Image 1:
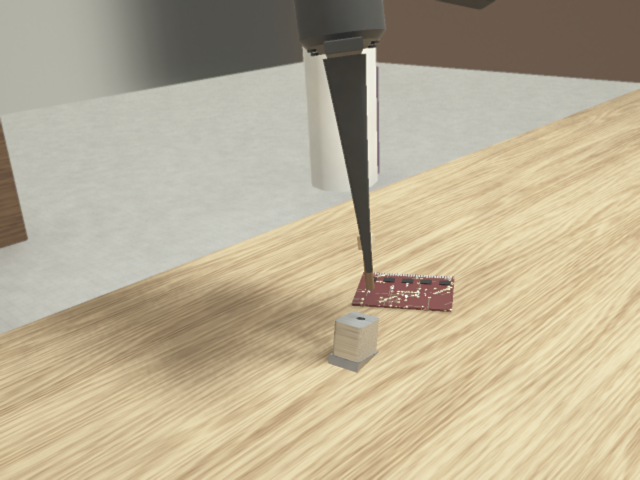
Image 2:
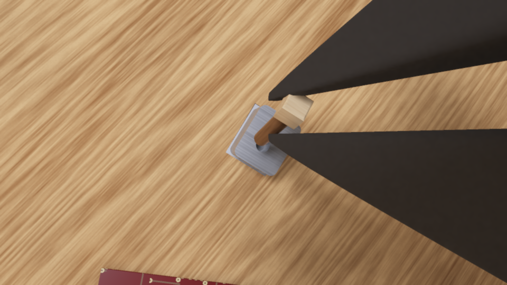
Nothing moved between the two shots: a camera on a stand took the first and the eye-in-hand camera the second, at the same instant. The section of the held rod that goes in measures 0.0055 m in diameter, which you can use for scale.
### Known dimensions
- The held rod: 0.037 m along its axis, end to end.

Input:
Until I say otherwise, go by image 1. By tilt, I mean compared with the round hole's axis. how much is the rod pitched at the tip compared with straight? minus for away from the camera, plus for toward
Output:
-17°

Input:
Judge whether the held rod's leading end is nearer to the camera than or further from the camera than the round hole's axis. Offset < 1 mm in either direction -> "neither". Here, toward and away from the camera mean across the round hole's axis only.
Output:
Nearer

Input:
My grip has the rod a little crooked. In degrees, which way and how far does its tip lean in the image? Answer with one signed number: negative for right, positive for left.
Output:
-8°

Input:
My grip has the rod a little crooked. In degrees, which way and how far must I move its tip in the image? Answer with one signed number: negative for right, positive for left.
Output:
8°

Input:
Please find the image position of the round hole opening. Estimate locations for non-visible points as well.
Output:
(360, 318)

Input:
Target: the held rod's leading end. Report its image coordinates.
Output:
(370, 288)

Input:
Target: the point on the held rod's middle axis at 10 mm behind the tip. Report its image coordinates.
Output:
(368, 274)

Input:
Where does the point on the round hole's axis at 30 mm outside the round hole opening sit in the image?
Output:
(364, 272)

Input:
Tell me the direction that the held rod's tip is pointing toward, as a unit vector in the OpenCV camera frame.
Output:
[0.10, 0.87, 0.48]

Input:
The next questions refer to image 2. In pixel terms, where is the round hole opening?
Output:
(262, 145)

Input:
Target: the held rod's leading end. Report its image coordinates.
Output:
(261, 138)

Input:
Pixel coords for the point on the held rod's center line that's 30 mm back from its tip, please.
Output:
(290, 111)

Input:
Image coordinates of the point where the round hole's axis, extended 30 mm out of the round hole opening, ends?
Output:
(276, 146)

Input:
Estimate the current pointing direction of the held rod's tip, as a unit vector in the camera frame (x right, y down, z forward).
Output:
[-0.29, 0.28, 0.92]

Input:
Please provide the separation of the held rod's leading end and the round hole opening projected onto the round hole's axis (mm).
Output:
21 mm

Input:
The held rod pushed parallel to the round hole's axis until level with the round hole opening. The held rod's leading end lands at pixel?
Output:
(253, 138)

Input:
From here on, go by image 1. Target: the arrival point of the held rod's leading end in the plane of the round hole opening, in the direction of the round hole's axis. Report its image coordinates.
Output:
(367, 320)

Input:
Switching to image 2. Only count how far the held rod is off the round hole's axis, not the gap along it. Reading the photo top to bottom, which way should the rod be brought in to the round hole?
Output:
Toward the bottom
